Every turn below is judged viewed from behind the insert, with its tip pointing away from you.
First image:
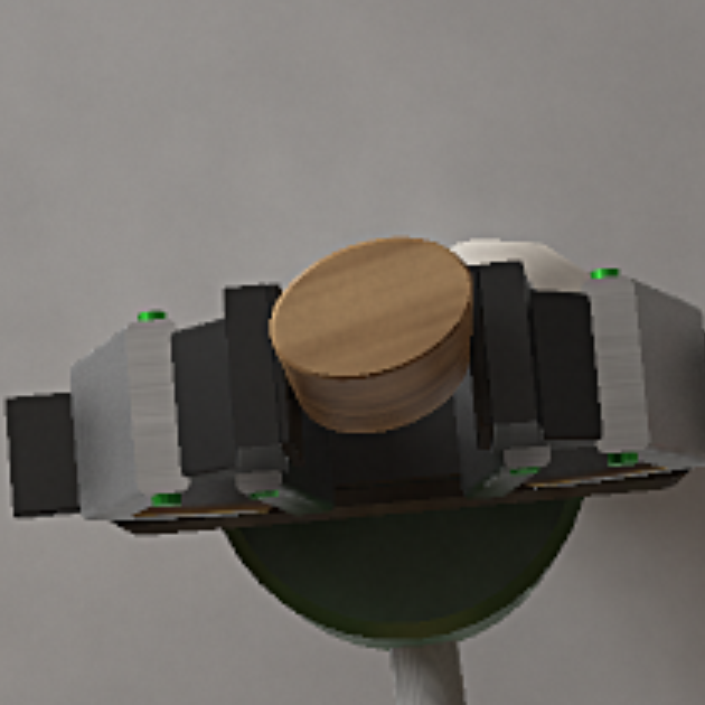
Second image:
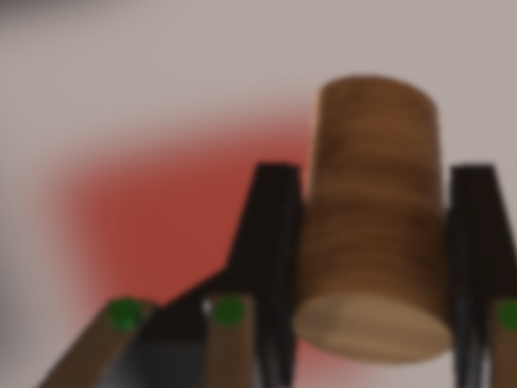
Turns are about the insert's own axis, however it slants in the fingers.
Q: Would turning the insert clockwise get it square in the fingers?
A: No
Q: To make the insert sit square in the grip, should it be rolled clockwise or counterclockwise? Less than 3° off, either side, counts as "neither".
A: Counterclockwise
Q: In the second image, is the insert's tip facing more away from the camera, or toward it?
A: Away
